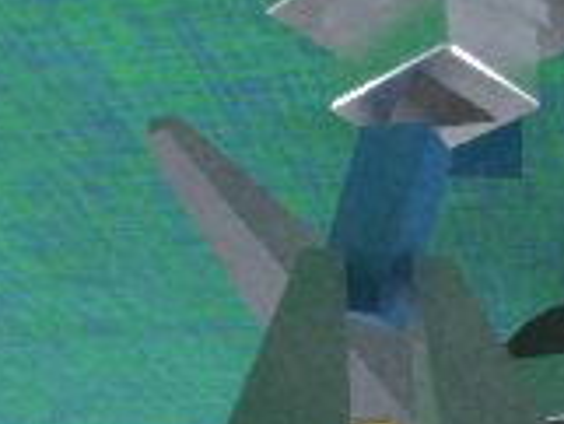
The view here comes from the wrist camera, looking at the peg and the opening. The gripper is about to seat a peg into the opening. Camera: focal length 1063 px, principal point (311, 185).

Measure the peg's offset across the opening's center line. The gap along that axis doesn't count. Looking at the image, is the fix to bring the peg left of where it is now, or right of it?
The fix is to bring it right.

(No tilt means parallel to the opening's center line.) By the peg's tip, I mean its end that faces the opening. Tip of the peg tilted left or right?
Right

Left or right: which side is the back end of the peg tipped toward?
Left

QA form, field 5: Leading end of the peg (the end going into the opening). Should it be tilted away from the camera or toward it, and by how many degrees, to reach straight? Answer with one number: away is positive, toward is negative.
15.1°

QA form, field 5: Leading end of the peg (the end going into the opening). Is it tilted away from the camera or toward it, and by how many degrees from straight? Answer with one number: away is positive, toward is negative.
-15.1°

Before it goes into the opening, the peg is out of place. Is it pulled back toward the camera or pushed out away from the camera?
Pushed out

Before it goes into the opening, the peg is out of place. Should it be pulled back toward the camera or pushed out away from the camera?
Pulled back

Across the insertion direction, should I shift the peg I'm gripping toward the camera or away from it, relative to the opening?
I should shift it toward the camera.
